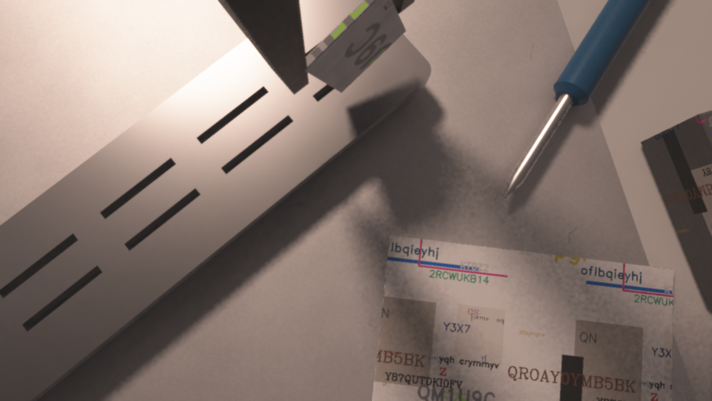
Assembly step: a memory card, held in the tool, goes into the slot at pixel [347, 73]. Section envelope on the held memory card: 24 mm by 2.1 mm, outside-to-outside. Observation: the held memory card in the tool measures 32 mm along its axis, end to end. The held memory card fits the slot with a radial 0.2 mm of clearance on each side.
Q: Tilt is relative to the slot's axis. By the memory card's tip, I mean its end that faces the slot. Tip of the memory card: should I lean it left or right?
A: Left.
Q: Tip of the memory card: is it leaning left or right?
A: Right.
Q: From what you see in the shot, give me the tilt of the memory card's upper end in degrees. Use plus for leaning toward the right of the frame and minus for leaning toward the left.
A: -13°
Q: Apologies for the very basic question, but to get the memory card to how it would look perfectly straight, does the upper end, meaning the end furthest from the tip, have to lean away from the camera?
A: Yes
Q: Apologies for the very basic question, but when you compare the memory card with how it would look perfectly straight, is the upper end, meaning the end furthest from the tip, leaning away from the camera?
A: No
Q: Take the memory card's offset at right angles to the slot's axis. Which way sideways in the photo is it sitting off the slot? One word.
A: right
